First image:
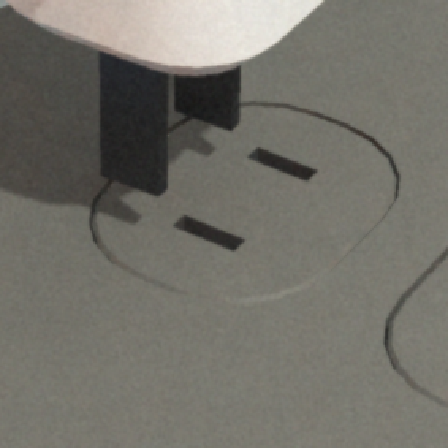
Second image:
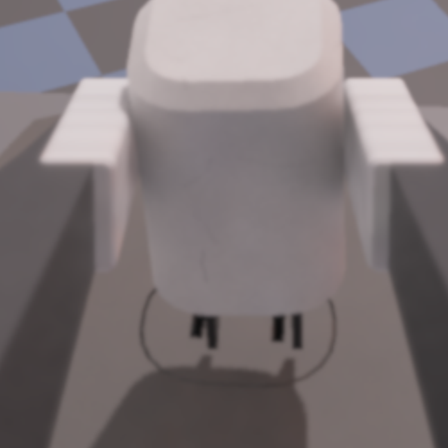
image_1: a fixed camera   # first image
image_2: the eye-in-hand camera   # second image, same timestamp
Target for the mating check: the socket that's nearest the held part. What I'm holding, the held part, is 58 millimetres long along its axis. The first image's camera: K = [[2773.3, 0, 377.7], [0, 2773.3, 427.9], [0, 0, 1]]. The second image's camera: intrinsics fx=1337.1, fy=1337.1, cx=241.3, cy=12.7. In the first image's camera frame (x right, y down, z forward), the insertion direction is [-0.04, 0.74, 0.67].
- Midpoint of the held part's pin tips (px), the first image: [170, 152]
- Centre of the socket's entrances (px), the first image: [246, 198]
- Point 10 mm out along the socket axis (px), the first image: [246, 111]
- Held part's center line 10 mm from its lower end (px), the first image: [171, 61]
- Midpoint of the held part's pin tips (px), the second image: [255, 334]
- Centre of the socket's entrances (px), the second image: [238, 323]
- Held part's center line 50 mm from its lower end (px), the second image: [237, 74]
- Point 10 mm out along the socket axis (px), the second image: [237, 278]
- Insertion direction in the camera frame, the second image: [0.01, 0.82, 0.58]
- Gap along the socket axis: 4.7 mm
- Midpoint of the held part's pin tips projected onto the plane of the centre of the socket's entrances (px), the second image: [255, 355]
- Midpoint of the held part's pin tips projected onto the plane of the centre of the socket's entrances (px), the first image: [171, 192]
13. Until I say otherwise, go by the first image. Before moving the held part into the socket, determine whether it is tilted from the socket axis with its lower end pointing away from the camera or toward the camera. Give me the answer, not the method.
Toward
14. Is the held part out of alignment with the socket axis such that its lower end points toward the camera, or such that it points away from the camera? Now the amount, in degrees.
Toward, 2 deg
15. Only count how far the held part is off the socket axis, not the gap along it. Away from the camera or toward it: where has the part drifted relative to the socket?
Away from it
